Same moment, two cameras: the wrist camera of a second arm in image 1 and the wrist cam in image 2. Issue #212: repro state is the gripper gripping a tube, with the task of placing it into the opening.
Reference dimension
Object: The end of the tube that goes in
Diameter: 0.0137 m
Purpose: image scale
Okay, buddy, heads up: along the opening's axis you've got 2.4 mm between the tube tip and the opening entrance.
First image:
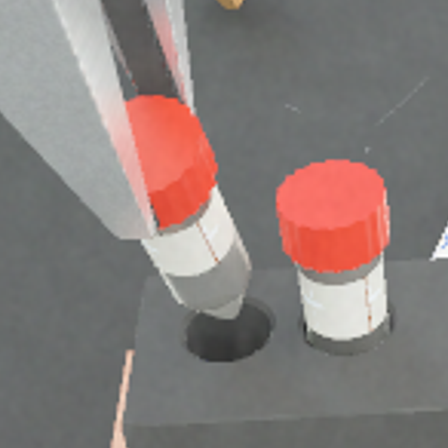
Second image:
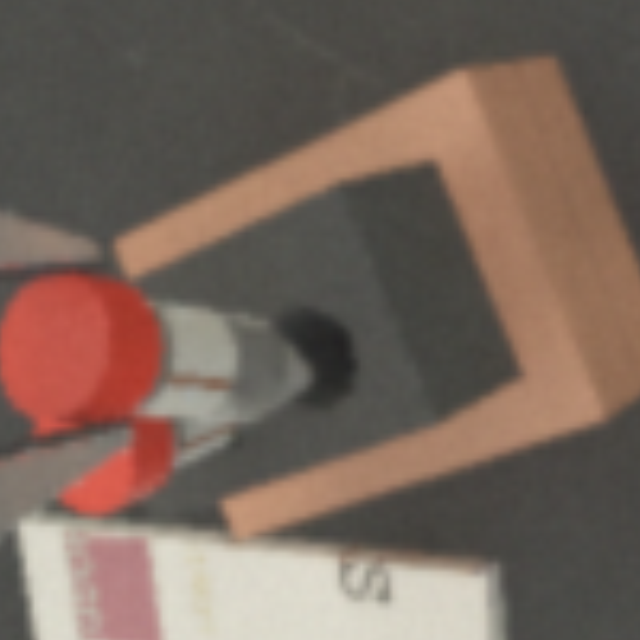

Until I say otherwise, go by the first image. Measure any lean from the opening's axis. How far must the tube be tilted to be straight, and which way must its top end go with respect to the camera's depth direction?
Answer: 16 degrees, top end away from the camera

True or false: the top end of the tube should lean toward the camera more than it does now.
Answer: False

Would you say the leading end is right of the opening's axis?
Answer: yes

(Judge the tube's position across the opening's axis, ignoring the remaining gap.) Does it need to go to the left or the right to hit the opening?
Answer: left

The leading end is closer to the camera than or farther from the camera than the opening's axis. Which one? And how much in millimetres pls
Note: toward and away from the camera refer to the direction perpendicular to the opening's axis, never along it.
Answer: farther, 1 mm

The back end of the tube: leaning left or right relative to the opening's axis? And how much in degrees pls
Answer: left, 9 degrees

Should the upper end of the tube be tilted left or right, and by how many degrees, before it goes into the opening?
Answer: Right, 9 degrees

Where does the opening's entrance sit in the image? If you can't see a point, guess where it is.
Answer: x=227, y=328

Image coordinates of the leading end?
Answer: x=229, y=310

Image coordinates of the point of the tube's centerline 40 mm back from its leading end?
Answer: x=158, y=175

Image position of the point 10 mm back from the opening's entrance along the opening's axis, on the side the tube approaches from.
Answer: x=217, y=283

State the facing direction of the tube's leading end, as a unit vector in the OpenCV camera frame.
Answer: [0.20, 0.40, 0.89]

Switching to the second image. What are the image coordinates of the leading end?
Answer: x=301, y=376

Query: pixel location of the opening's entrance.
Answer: x=309, y=360

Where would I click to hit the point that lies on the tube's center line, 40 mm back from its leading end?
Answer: x=99, y=351

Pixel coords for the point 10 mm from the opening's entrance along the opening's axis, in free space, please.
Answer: x=268, y=378

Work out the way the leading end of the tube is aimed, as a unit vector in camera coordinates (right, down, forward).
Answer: [0.46, 0.10, 0.88]

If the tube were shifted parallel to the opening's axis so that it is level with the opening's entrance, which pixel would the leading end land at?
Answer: x=310, y=372

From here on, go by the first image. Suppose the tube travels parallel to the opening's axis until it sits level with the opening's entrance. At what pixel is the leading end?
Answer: x=231, y=321

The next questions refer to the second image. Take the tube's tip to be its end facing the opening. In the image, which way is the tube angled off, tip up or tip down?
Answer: Tip down

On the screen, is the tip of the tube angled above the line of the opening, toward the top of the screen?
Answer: No
